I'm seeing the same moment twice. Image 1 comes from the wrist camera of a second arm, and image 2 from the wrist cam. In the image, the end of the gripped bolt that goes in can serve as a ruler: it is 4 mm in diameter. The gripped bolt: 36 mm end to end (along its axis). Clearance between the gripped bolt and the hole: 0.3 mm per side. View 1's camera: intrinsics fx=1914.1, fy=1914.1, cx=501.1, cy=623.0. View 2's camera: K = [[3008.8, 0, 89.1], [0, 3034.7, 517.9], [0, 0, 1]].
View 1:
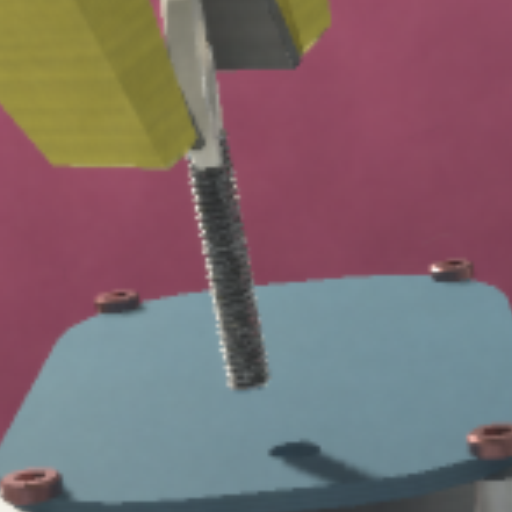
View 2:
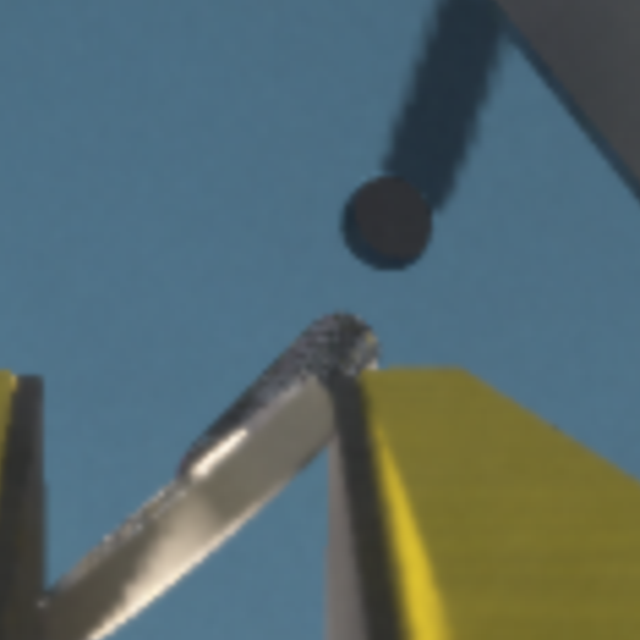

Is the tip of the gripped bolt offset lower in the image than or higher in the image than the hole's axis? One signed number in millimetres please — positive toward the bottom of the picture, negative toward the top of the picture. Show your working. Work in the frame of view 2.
Tip at [342, 349], hole at [386, 222]
Gap along the axis ≈ 5.4 mm
Pushed straight in, it lands at [376, 321]
Its miss has a component of 99.3 px toward the bottom of the picture
Scale that way ≈ 19.04 px/mm
Offset = 99.3 / 19.04 = 5.2 mm
Answer: 5.2
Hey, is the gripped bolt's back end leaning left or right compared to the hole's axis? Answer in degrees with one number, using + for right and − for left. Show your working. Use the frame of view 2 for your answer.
Tip at [342, 349]
30 mm back along its center line: [171, 533]
If it were straight, that would be at [112, 542]
The difference has a component of 58.4 px right
At about 22.71 px/mm, that's 58.4 / 22.71 = 2.6 mm
Its back end leans asin(2.6 / 30) = 5° that way, so its tip points left
Answer: 5
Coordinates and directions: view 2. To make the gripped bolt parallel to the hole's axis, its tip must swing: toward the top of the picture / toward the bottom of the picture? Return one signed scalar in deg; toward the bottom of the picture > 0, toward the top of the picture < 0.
-1
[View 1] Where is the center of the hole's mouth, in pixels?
[295, 449]
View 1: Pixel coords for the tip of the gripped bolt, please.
[250, 384]
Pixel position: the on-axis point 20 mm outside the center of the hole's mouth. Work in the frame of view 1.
[268, 228]
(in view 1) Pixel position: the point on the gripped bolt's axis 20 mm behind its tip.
[210, 165]
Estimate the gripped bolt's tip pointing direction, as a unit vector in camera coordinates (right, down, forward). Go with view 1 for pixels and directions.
[0.11, 0.88, 0.46]
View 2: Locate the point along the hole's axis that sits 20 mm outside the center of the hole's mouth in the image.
[250, 324]
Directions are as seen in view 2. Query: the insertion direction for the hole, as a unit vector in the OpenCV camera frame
[0.39, -0.31, 0.87]
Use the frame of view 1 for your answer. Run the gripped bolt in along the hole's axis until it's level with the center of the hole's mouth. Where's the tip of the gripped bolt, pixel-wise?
[257, 441]
